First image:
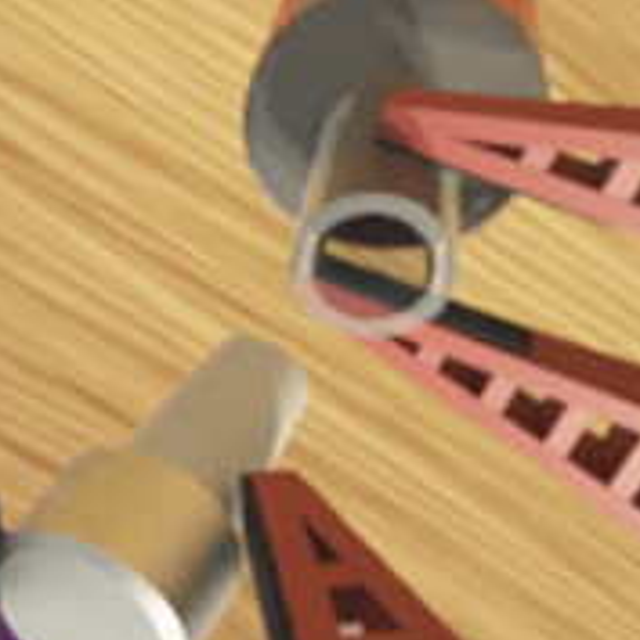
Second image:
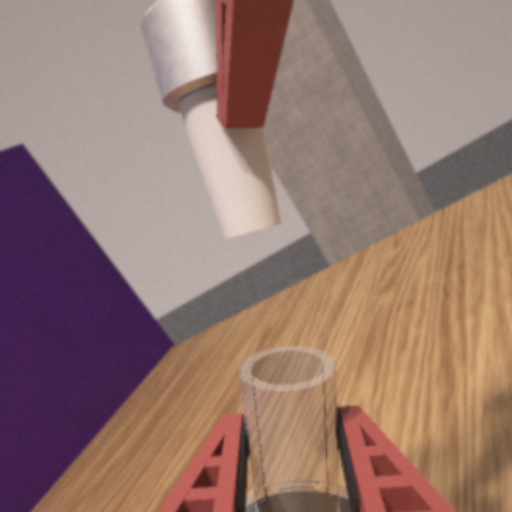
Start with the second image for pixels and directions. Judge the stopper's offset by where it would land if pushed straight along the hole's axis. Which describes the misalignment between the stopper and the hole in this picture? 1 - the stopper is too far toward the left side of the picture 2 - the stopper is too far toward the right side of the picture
1

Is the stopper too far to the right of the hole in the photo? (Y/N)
N

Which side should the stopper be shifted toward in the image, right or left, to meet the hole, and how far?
Right, 4 mm

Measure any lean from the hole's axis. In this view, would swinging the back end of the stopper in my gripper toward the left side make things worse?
Yes

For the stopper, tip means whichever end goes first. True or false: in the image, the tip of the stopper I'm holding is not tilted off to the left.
True

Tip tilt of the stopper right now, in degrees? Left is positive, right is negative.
-10°

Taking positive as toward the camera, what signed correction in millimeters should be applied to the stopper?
+9 mm

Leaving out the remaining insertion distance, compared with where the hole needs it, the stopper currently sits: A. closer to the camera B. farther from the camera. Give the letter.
B

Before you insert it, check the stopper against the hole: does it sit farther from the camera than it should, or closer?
Farther

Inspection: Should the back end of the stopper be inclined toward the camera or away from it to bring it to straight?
The back end should be inclined 13° toward the camera.

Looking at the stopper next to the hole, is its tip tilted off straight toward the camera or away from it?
Its tip is tilted off toward the camera.

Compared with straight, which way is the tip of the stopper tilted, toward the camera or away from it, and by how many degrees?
Toward the camera, 13°
